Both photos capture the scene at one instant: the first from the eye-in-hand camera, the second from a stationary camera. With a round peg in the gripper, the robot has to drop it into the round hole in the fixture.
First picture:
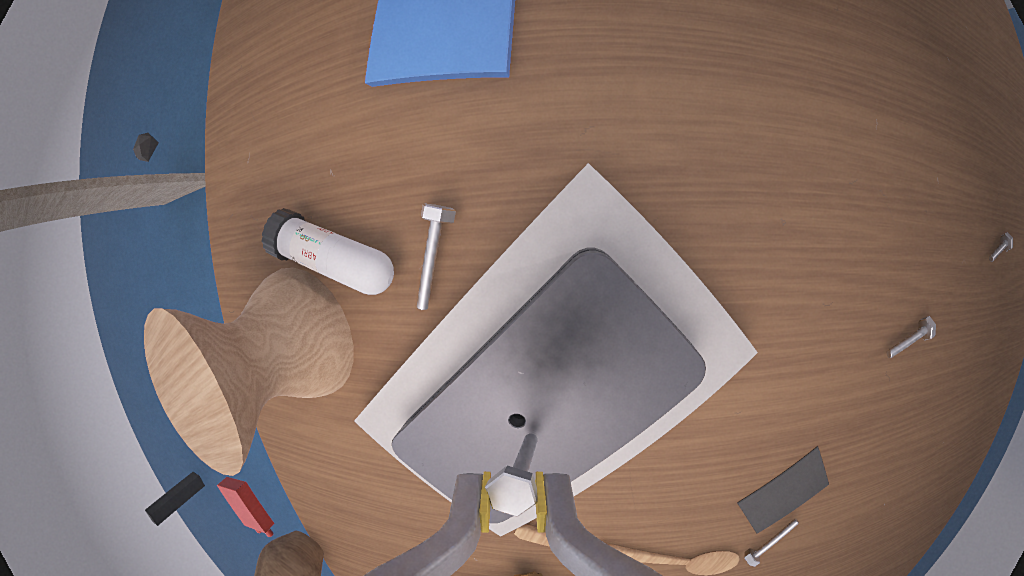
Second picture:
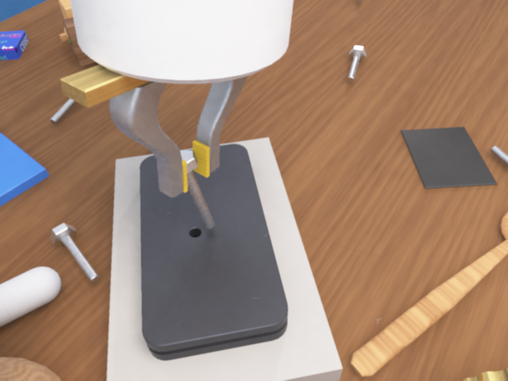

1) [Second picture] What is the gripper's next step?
Swing the round peg's tail end 11° right and 11° closer to the camera, pivoting on its tip. Move the round peg 7.7 mm left. Then push it straight in.
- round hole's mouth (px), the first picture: (517, 421)
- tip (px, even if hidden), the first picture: (531, 439)
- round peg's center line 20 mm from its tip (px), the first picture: (522, 462)
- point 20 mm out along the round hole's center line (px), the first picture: (507, 455)
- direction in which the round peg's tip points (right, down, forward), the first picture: [0.17, 0.04, 0.98]
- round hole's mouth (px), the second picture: (195, 232)
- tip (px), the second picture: (210, 226)
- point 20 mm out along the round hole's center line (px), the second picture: (189, 205)
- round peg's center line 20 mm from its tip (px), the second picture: (196, 194)
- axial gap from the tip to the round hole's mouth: 3.2 mm
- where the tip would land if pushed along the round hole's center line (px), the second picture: (210, 230)
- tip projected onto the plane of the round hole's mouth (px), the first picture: (532, 434)

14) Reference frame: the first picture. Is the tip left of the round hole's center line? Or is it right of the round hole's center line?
right

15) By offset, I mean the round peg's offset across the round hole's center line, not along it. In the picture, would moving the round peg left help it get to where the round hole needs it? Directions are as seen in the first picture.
Yes
